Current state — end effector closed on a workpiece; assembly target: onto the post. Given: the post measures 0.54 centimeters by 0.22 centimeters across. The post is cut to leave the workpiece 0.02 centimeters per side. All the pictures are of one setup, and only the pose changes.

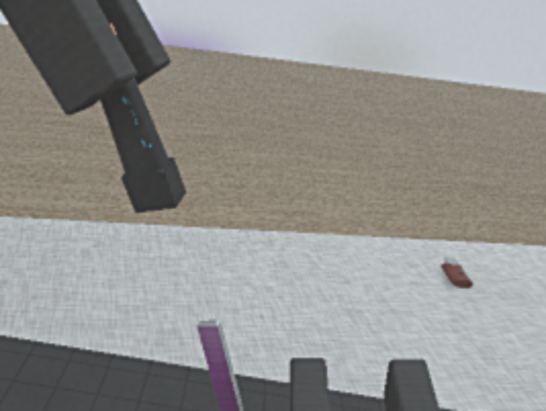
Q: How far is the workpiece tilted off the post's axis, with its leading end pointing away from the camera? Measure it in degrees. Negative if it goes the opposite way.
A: 8
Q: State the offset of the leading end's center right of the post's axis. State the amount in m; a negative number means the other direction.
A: -0.0031
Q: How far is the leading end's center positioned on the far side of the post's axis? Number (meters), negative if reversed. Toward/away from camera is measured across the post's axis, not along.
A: 0.0020
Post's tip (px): [208, 321]
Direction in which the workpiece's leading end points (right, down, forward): [0.27, 0.80, 0.53]
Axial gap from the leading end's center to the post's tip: 0.0296 m

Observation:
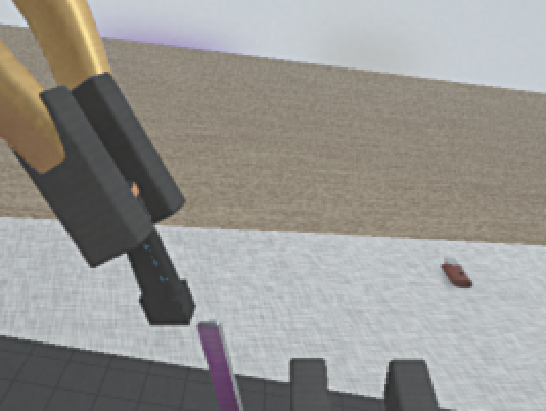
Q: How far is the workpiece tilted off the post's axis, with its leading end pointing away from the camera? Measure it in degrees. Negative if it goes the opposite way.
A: 14
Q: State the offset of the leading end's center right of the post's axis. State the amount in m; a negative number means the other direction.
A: -0.0075
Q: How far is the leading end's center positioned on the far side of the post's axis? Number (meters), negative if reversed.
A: 0.0043
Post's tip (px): [208, 321]
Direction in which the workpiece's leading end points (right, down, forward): [0.24, 0.75, 0.62]
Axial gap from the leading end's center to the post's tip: 0.0016 m

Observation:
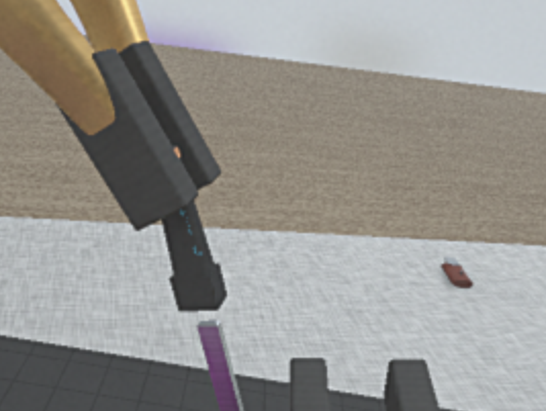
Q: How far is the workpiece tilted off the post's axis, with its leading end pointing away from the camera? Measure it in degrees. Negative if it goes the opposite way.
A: 0
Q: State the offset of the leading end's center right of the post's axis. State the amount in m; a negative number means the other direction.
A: 0.0000
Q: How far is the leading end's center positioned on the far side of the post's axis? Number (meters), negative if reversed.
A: 0.0000
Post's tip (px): [208, 321]
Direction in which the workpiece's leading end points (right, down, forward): [0.22, 0.89, 0.41]
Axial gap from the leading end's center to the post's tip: 0.0046 m

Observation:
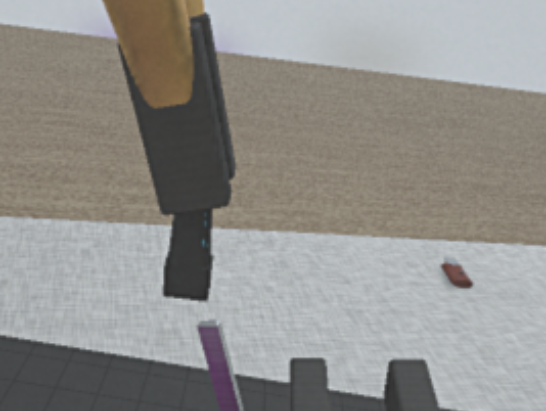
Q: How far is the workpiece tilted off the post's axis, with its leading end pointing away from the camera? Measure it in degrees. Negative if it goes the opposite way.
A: 10
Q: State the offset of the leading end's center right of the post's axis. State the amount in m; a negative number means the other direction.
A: -0.0029
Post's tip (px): [208, 321]
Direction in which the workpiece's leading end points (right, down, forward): [-0.10, 0.85, 0.52]
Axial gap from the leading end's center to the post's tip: 0.0086 m

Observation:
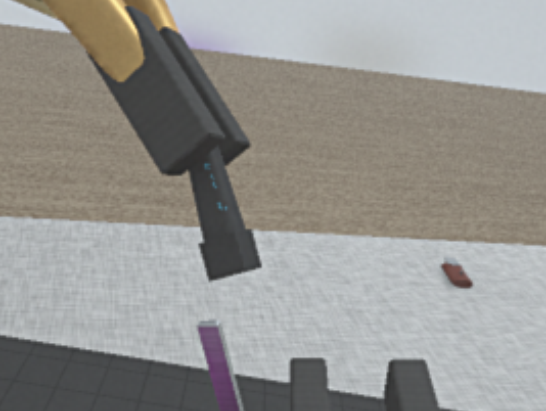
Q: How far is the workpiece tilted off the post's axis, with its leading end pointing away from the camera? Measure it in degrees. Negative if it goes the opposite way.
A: -23
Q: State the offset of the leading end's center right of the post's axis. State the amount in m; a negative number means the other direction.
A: 0.0085
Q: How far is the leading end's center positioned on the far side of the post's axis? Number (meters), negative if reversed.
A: -0.0066
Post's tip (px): [208, 321]
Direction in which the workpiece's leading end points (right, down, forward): [0.26, 0.96, 0.03]
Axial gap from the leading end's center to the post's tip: 0.0128 m

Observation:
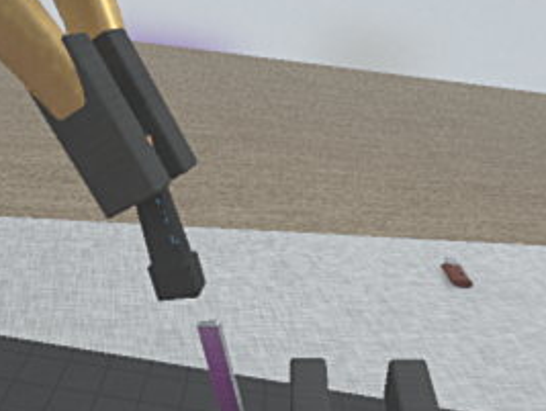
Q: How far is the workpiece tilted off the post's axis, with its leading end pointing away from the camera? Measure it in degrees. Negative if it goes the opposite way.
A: 2
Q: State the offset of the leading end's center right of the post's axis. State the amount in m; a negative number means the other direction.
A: -0.0039
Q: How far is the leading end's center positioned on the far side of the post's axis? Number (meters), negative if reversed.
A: 0.0016
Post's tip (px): [208, 321]
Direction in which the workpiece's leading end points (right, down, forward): [0.24, 0.86, 0.45]
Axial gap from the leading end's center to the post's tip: 0.0082 m

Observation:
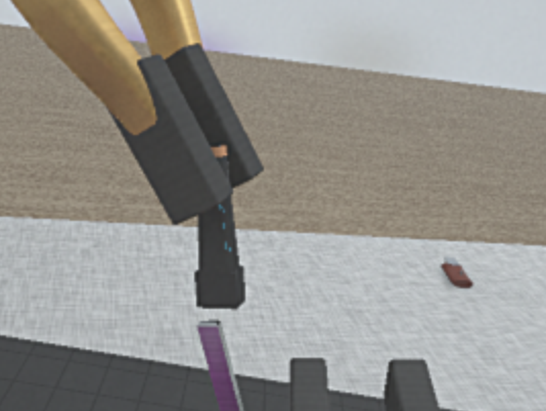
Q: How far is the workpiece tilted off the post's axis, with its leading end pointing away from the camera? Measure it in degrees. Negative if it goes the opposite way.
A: -10
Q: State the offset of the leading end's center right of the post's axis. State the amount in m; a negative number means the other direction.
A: 0.0041
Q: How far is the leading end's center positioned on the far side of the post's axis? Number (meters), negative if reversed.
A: 0.0018
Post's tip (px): [208, 321]
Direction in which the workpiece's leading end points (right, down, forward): [0.06, 0.97, 0.24]
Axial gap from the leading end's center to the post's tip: 0.0025 m

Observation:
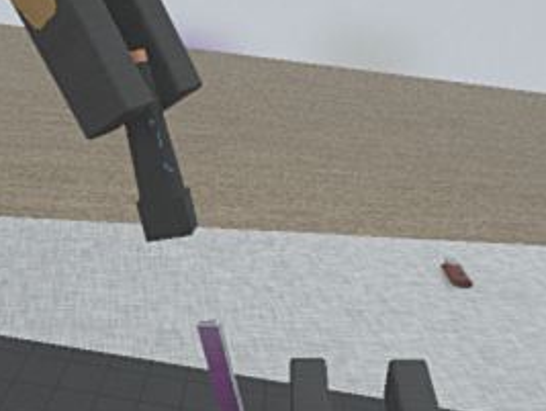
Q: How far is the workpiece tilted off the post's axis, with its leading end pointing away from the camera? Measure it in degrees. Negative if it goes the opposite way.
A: -3
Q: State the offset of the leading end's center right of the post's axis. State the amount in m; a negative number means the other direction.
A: -0.0024
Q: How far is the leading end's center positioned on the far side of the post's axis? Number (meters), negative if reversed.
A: -0.0034
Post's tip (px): [208, 321]
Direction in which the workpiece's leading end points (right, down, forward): [0.20, 0.91, 0.37]
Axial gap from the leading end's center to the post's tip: 0.0240 m
